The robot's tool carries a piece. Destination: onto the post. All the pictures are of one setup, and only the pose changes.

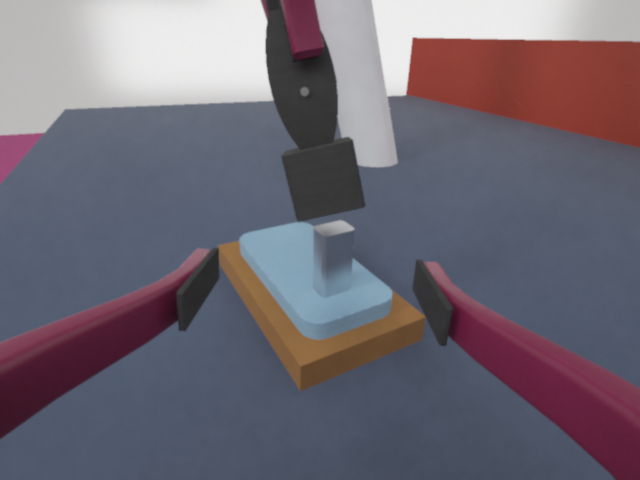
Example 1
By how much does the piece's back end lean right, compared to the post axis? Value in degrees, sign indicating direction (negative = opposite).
-14

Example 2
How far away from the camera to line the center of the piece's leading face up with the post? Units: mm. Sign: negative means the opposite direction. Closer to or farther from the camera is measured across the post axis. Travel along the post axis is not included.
-0.8

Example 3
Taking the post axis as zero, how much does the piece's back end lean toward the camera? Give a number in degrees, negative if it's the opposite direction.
-9

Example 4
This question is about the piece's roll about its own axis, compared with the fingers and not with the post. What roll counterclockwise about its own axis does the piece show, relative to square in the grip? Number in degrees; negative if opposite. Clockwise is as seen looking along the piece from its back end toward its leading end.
-20
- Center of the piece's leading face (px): (330, 208)

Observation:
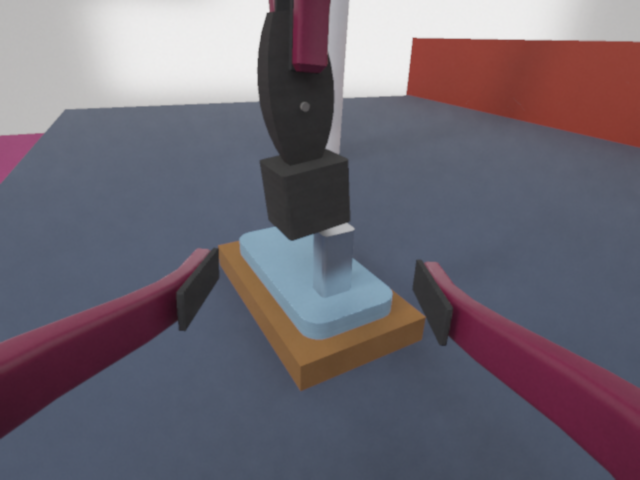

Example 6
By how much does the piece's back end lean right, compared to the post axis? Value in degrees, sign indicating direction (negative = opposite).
-5

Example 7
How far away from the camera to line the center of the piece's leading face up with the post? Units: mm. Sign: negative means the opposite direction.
3.2

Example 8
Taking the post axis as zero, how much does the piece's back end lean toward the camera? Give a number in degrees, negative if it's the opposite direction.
3

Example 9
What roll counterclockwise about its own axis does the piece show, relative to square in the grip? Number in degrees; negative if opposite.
-1
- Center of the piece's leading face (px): (308, 220)

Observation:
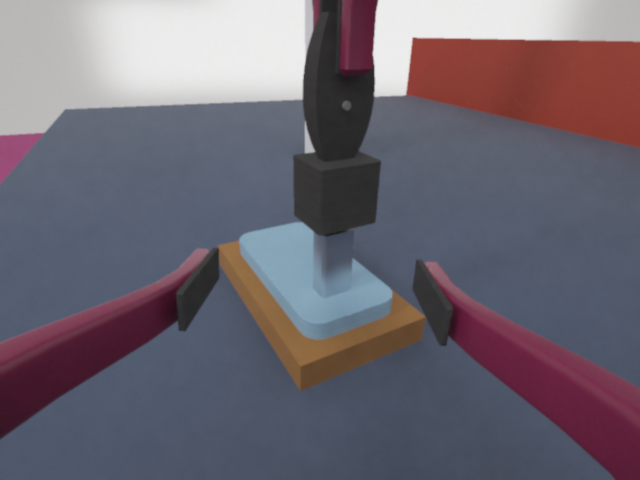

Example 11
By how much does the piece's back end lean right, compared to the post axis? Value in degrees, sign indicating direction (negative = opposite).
0

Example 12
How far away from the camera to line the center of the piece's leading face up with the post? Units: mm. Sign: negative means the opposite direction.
0.0

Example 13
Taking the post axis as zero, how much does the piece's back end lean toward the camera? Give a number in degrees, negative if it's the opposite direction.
0

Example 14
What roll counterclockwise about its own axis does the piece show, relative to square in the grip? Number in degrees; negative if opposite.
0
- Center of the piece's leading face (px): (334, 218)

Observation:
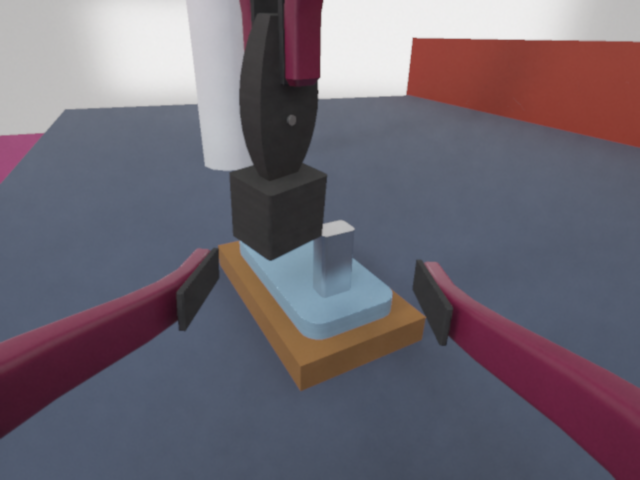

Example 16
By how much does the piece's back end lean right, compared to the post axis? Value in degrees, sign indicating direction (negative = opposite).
3

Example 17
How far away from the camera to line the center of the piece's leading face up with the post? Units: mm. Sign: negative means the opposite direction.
12.7

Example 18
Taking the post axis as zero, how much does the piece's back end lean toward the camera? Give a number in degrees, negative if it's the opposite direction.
6

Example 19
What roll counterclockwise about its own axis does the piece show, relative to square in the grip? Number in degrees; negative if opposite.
0
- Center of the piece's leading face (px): (278, 235)

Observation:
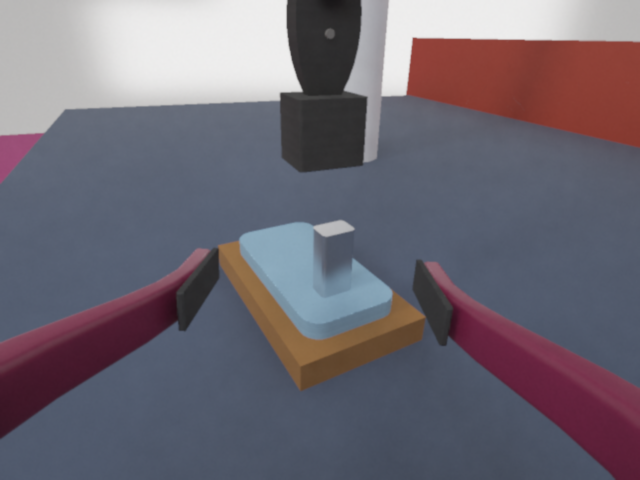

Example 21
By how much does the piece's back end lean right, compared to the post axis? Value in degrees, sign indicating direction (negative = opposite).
0

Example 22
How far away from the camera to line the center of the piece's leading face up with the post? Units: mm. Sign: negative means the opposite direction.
-6.0

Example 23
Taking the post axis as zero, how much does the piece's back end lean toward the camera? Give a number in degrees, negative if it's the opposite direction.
0
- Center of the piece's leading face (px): (321, 161)

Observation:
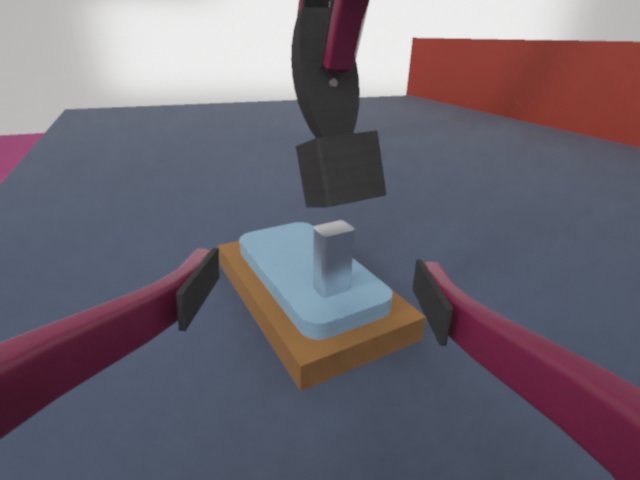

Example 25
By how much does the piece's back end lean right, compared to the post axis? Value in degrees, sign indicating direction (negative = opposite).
-12

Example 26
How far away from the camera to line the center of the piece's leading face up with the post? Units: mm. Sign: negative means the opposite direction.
-2.7

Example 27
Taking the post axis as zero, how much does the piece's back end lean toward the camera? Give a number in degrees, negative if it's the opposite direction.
-18

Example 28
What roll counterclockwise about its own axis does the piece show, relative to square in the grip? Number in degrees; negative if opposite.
1
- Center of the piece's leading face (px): (345, 201)

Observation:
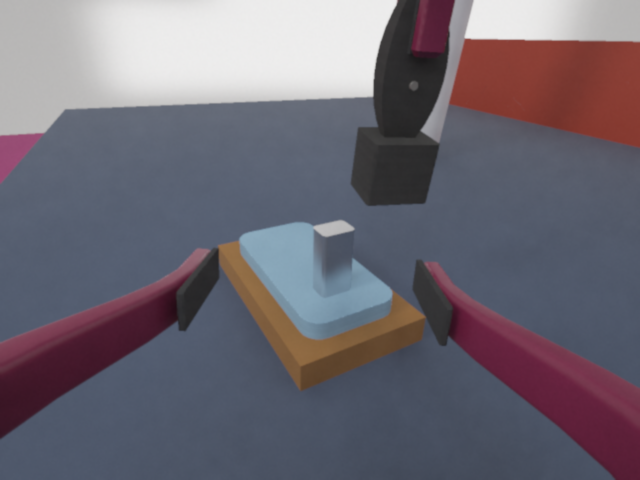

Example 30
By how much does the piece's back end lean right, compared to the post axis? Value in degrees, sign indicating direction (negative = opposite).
4

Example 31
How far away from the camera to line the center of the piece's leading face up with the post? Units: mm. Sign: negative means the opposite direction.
-15.3

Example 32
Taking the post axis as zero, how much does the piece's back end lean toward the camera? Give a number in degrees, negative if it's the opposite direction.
4

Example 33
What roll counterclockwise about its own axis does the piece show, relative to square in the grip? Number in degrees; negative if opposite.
0
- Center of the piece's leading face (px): (386, 193)
